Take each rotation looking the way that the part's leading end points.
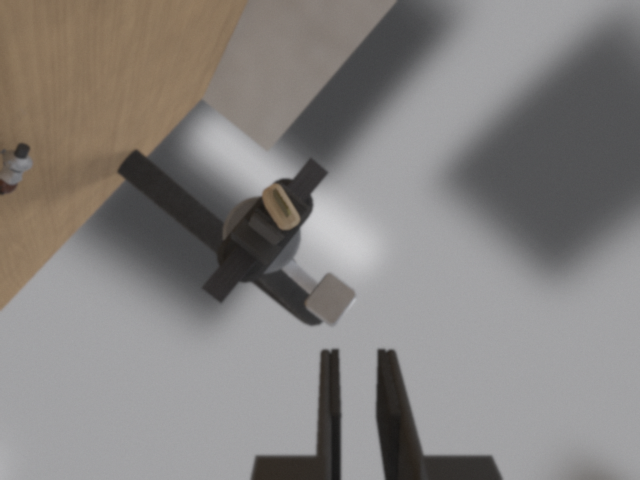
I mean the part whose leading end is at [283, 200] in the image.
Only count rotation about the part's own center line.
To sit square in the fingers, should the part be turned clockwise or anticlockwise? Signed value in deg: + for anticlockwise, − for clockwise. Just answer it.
-18.6

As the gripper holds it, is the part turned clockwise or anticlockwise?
anticlockwise

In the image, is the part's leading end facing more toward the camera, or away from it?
toward
